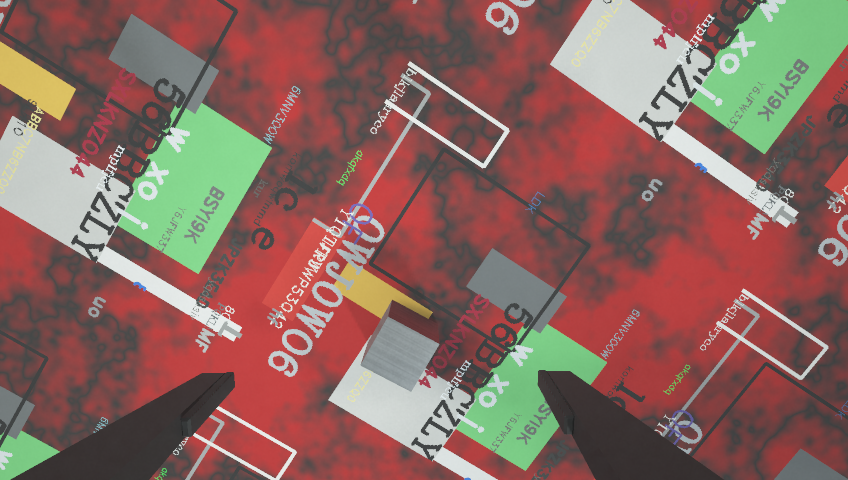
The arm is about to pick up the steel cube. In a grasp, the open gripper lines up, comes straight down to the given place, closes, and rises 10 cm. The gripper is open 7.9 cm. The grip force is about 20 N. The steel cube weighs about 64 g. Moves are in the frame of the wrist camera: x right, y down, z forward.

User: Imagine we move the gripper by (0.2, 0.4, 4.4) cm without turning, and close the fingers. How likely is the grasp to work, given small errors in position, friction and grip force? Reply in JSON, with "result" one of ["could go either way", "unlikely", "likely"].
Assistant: {"result": "likely"}

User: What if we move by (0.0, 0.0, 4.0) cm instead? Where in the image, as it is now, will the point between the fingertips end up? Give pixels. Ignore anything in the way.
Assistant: (396, 342)

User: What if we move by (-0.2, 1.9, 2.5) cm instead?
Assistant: (387, 413)

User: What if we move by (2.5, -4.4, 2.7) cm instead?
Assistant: (471, 214)

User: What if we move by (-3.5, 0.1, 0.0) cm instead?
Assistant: (250, 380)

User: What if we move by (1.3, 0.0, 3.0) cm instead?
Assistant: (434, 349)

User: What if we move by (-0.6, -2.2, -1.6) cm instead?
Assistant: (354, 304)
